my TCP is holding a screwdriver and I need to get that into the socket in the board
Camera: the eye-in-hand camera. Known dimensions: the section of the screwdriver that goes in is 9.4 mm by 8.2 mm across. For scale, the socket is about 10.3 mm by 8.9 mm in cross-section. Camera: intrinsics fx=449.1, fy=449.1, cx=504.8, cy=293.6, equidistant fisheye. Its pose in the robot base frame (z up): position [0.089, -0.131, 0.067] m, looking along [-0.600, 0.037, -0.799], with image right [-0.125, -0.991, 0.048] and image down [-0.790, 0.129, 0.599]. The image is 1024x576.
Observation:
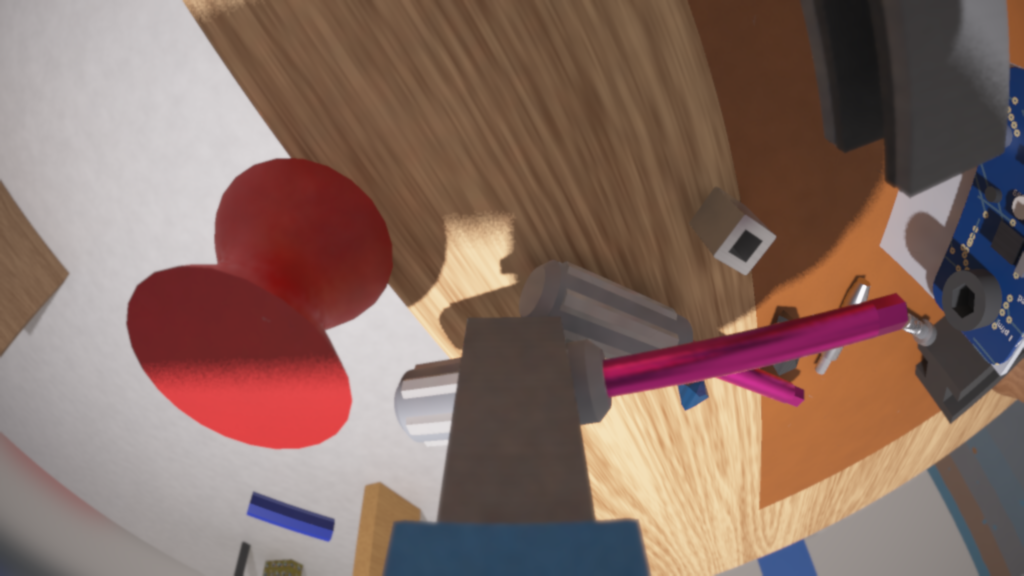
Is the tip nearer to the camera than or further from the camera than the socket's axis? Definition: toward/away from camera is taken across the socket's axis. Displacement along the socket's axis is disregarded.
Further
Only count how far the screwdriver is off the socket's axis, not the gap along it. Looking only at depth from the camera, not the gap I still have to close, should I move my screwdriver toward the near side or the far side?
Toward the near side.
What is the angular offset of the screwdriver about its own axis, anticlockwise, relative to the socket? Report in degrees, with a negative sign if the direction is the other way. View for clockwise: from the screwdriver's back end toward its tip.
10
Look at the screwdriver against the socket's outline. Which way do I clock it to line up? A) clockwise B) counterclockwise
A
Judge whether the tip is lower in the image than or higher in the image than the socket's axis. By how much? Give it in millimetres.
Higher, 0.3 mm
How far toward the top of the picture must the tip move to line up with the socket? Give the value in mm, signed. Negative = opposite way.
-0.3
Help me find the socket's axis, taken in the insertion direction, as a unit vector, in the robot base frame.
[-0.07, -1.00, 0.00]
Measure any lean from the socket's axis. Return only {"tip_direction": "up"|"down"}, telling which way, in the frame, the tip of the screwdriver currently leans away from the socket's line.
{"tip_direction": "up"}
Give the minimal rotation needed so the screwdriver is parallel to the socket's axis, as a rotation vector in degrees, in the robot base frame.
[9, -1, -17]
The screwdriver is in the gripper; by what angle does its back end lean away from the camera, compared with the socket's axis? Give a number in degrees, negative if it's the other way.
18
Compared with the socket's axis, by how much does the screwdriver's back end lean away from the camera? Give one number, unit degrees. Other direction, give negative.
18
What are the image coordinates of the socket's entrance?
[963, 301]
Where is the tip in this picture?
[900, 310]
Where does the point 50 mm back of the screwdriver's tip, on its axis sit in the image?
[726, 354]
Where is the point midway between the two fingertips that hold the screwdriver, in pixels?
[514, 376]
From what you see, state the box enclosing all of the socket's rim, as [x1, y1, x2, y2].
[951, 284, 974, 317]
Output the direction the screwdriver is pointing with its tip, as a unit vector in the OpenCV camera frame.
[0.93, -0.20, -0.29]
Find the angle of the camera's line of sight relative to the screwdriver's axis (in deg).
58°
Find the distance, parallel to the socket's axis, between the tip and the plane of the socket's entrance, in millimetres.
32.6 mm
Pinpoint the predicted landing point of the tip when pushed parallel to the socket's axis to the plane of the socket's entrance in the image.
[960, 300]
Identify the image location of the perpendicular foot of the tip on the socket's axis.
[903, 311]
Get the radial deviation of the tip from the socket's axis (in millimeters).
1.1 mm
